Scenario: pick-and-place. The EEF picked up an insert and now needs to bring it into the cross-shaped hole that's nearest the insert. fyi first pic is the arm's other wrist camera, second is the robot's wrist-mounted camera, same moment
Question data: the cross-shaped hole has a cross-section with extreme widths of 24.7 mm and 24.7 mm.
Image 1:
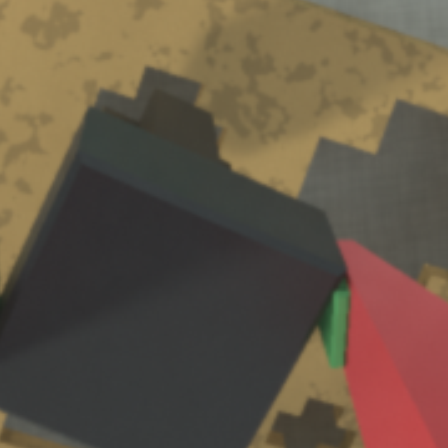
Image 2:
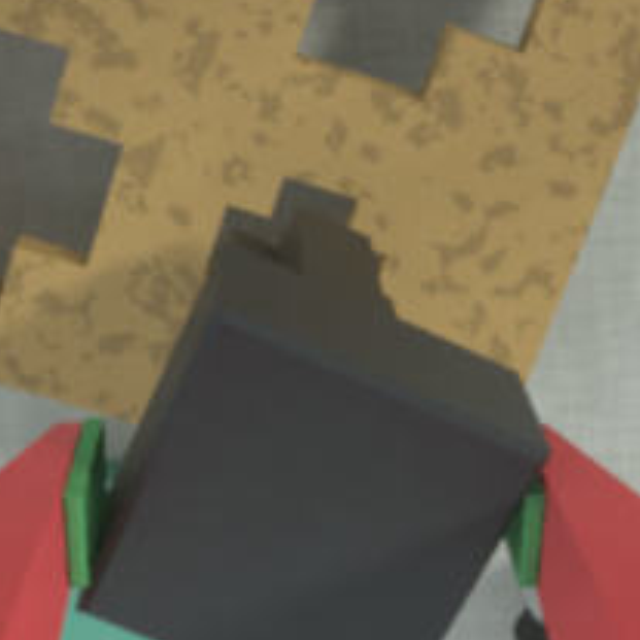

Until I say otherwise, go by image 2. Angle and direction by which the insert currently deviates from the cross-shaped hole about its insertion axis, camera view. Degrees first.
7° clockwise

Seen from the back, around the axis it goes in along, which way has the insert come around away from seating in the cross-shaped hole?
Clockwise
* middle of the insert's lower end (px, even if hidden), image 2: [296, 295]
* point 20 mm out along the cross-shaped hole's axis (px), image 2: [297, 306]

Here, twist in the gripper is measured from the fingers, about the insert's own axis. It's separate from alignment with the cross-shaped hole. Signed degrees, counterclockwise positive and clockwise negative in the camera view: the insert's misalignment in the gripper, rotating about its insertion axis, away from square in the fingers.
-25°

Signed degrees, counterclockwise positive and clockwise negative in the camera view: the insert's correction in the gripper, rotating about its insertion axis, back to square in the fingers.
25°
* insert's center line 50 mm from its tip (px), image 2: [303, 435]
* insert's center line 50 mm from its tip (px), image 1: [152, 263]

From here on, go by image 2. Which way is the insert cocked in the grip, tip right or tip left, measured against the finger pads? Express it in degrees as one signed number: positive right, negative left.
0
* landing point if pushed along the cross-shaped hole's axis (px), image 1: [154, 137]
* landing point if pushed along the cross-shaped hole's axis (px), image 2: [294, 264]
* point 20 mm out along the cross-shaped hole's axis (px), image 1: [153, 167]
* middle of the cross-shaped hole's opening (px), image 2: [295, 265]
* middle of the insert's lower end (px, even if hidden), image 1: [154, 160]

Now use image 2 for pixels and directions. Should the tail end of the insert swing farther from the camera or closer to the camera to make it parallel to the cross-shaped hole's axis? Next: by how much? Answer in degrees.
0 deg

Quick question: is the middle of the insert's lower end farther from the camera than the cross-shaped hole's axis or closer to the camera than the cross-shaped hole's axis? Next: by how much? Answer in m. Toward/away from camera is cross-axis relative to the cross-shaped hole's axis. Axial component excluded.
0.000 m
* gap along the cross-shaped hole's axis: 0.015 m
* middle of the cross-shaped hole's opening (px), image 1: [154, 136]
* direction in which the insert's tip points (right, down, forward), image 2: [0.00, -0.42, 0.91]

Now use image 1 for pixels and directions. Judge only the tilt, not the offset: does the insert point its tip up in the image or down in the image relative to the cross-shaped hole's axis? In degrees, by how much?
0 deg
